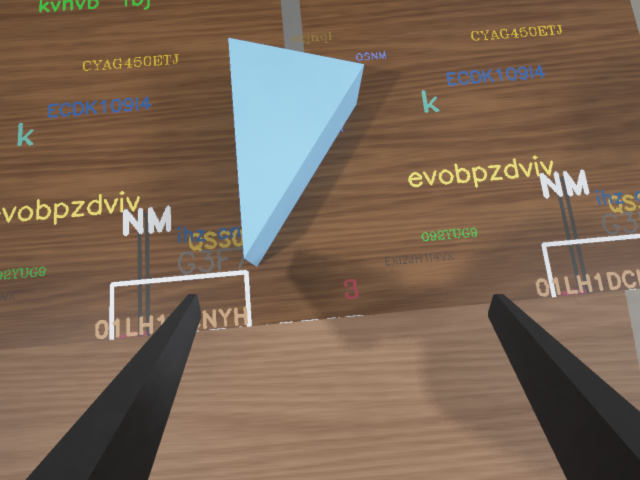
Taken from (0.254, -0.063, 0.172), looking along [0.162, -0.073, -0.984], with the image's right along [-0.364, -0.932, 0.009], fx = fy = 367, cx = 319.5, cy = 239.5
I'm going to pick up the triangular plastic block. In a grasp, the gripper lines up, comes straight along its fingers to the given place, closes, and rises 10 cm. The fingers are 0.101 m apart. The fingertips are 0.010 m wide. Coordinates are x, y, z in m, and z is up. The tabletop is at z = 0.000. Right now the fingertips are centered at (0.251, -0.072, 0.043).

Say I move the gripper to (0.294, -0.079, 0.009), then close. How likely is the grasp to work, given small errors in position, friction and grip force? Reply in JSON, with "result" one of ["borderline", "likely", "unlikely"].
{"result": "likely"}
